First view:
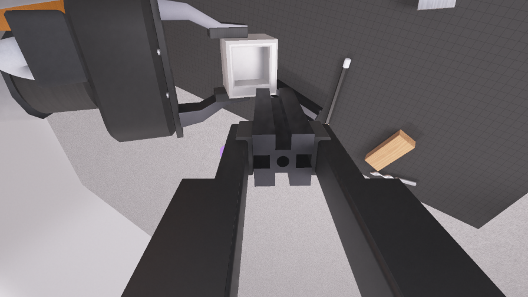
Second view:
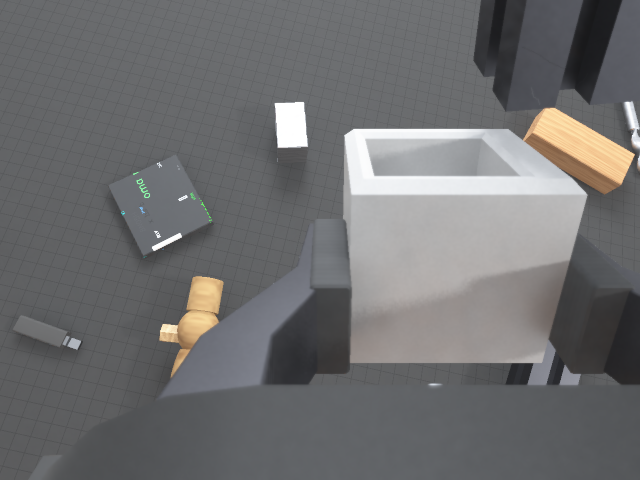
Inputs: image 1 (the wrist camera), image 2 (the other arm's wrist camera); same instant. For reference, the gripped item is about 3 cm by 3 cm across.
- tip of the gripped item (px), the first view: (273, 105)
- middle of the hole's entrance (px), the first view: (252, 67)
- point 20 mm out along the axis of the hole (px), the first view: (258, 72)
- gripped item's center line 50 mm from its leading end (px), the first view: (277, 125)
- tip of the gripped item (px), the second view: (548, 78)
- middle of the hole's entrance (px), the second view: (435, 151)
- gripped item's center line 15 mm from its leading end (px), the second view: (563, 16)
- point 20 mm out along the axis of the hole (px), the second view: (445, 62)
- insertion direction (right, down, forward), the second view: [0.00, 0.89, 0.46]
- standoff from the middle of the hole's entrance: 14.0 mm
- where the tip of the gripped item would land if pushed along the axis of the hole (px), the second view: (536, 133)
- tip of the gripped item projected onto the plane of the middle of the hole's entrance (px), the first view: (269, 99)

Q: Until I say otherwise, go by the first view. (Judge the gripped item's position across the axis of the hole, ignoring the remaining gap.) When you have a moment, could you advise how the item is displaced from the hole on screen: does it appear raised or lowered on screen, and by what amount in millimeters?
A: Lowered, 30.1 mm

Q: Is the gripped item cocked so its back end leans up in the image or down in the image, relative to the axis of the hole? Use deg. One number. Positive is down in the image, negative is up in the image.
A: -4.5

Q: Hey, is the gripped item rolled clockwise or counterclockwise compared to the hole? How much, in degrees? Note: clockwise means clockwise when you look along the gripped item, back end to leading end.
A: counterclockwise, 0.6°

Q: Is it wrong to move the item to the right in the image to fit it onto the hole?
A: Yes

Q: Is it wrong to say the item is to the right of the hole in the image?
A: No

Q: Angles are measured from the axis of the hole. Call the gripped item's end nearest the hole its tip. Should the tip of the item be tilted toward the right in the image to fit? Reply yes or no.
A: no

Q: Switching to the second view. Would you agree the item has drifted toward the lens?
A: No

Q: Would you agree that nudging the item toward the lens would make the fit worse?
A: No
